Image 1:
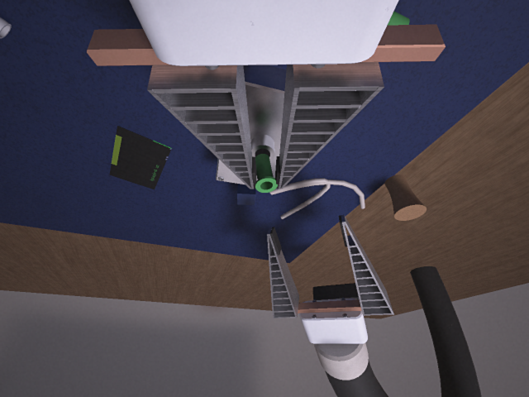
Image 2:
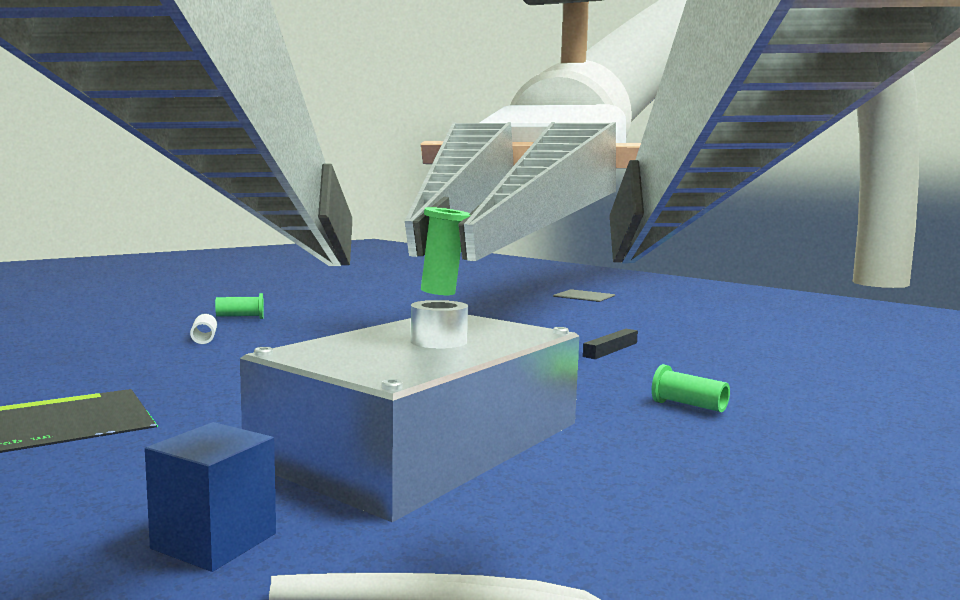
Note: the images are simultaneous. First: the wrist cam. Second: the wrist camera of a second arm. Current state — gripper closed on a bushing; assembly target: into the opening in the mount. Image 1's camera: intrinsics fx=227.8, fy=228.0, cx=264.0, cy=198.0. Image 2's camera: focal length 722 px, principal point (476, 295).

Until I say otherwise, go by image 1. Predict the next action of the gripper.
Swing the bushing's rear end 7 deg left, pivoting on its tip. Shift the bushing 1 mm to the near side. Then slide it straight in.
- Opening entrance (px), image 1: (262, 154)
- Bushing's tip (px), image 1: (262, 159)
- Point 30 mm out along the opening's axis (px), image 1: (262, 181)
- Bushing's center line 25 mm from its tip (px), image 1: (265, 181)
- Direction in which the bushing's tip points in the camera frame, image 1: [-0.12, -0.79, 0.60]
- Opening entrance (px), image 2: (439, 305)
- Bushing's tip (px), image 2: (438, 290)
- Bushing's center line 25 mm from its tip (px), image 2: (446, 222)
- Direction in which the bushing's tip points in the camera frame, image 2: [-0.14, 0.97, 0.21]
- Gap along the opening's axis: 5 mm
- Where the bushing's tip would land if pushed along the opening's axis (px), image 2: (437, 305)
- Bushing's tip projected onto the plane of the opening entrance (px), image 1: (262, 155)
